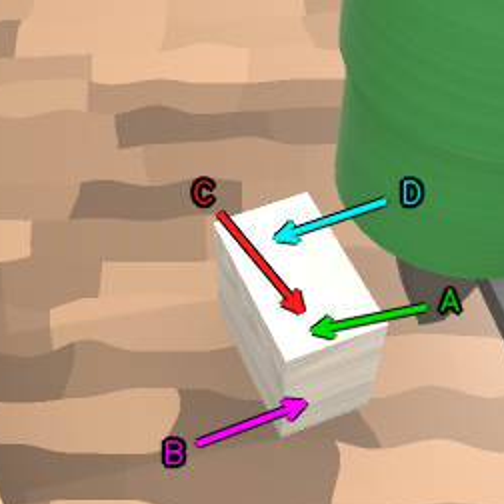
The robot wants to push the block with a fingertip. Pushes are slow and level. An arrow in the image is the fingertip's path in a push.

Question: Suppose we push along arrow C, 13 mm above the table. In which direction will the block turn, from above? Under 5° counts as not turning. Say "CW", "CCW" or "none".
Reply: CW
